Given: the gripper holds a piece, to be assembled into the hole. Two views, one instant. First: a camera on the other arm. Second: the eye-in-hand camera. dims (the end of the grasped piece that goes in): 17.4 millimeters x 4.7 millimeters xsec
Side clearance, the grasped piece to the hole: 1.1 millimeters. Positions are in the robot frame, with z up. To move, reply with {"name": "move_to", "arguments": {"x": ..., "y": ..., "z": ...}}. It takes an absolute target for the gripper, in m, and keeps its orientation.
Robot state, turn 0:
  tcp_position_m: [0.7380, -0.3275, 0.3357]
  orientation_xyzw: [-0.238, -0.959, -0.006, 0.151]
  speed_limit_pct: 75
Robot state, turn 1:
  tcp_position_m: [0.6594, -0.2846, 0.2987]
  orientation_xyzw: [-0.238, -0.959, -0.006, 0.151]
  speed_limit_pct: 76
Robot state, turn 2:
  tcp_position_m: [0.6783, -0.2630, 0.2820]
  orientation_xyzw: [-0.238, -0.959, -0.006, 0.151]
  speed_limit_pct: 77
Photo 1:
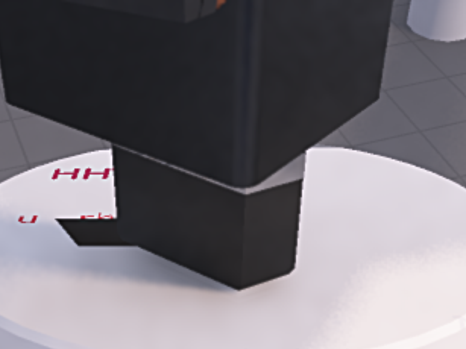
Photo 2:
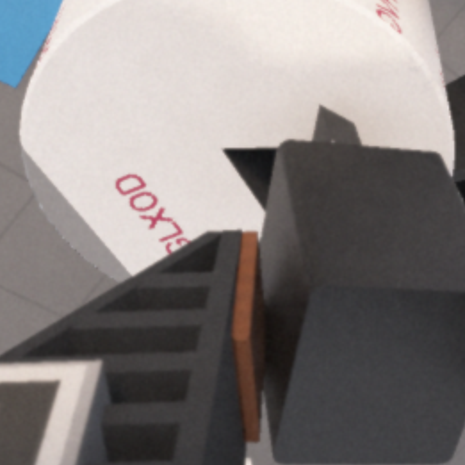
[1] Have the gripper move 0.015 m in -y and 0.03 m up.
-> {"name": "move_to", "arguments": {"x": 0.6783, "y": -0.2780, "z": 0.3120}}
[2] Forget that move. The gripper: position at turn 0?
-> [0.7380, -0.3275, 0.3357]
